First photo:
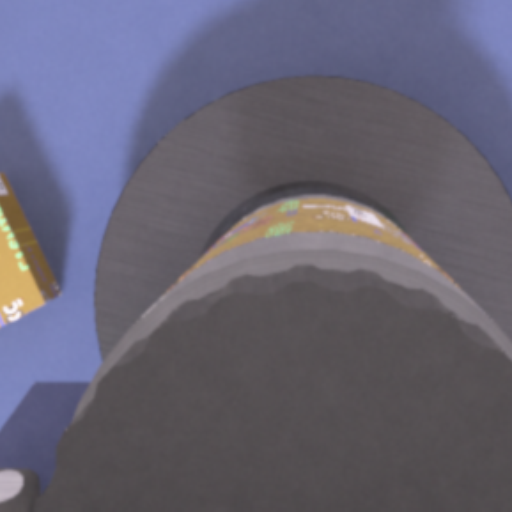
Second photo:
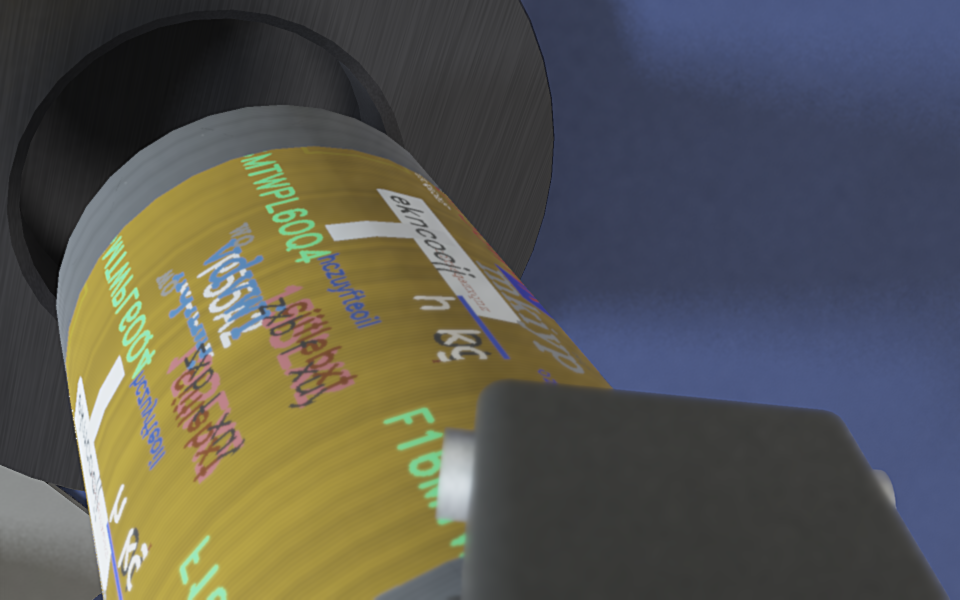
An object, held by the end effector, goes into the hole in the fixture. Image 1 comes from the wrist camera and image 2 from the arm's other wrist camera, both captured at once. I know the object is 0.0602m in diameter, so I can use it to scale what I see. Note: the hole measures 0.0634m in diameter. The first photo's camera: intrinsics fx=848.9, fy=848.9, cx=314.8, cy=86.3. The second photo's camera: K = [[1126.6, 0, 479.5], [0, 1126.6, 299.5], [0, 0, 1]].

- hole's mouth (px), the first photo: (310, 301)
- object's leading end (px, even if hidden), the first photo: (315, 316)
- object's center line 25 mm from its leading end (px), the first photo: (315, 339)
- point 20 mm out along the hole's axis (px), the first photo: (310, 313)
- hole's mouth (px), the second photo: (221, 205)
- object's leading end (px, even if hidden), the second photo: (266, 288)
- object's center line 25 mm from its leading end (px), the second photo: (308, 377)
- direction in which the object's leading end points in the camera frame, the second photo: [-0.38, -0.49, 0.79]
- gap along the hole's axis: 27.4 mm
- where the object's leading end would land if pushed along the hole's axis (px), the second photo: (225, 211)
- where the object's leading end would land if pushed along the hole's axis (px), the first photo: (314, 299)

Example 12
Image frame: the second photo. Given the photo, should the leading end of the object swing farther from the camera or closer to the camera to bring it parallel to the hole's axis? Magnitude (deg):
1° closer

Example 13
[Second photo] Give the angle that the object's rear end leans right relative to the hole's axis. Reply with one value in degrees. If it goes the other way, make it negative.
-1

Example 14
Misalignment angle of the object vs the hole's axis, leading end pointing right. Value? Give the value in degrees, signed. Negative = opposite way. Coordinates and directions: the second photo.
1

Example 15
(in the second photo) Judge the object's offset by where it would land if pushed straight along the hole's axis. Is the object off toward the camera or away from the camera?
away from the camera

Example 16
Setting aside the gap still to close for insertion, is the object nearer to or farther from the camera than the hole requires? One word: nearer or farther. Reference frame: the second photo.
farther

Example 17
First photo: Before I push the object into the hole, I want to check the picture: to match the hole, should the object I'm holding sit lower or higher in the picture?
lower

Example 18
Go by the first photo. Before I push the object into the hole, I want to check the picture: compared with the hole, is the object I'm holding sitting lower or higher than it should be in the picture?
higher

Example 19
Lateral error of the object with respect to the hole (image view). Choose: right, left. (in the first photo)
Right
